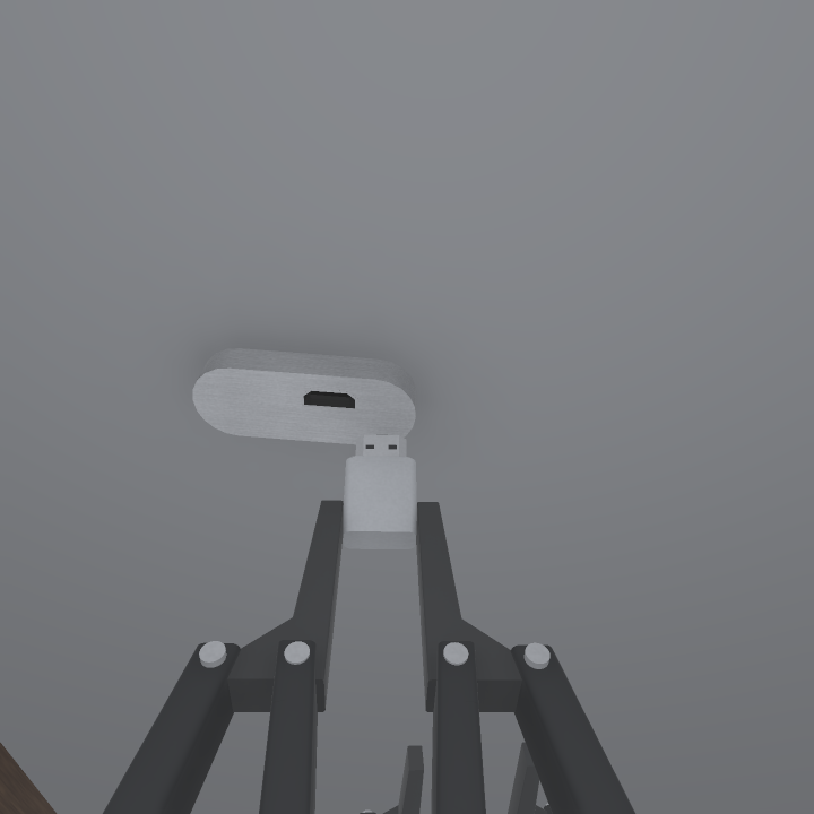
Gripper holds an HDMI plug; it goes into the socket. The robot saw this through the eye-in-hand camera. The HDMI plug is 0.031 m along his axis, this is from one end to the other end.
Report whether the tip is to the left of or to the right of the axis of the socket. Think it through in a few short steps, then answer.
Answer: Tip at (381, 439), socket at (329, 399)
Gap along the axis ≈ 8.2 mm
Pushed straight in, it lands at (383, 420)
Its miss has a component of 56.8 px to the right
Scale that way ≈ 3.47 px/mm
Offset = 56.8 / 3.47 = 16.4 mm
Answer: Right

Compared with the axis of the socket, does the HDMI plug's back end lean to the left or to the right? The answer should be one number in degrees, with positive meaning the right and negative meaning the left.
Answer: 5

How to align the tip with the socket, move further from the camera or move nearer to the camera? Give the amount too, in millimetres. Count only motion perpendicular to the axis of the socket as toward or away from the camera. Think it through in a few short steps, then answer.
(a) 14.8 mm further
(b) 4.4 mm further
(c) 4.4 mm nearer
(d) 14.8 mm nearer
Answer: Tip at (381, 439), socket at (329, 399)
Gap along the axis ≈ 8.2 mm
Pushed straight in, it lands at (383, 420)
Its miss has a component of 11.8 px further from the camera
Scale that way ≈ 2.7 px/mm
Offset = 11.8 / 2.7 = 4.4 mm
Answer: c

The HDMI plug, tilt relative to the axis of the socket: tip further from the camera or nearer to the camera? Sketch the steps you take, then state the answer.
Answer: If it were straight, the HDMI plug would be seen about 41° from end-on
It's seen about 54° from end-on
Its back end leans 54 - 41 = 13° further from the camera, so its tip points nearer to the camera
Answer: Nearer
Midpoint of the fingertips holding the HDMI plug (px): (380, 515)
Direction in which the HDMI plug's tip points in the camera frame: [-0.01, -0.79, 0.61]
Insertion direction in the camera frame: [0.04, -0.62, 0.78]
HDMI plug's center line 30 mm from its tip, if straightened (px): (372, 520)
